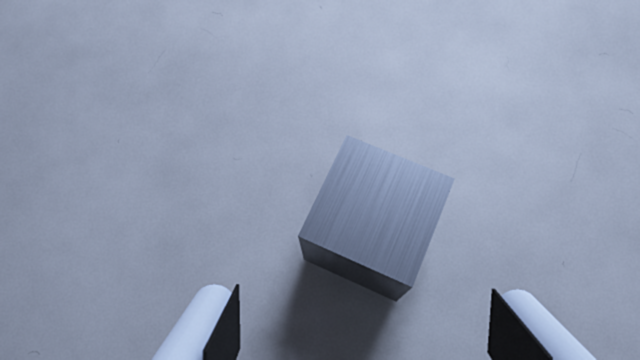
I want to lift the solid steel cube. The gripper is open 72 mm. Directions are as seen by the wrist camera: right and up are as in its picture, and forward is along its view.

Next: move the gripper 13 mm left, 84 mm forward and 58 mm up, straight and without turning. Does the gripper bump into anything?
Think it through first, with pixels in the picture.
Path of the gripper's tip: (363, 318) to (319, 141)
Height above the table: 67 mm to 8 mm
After 45 mm, a finger hits the solid steel cube at (440, 212).
Answer: Yes.

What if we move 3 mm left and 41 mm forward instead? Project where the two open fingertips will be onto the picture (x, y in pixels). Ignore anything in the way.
(250, 285) and (443, 288)
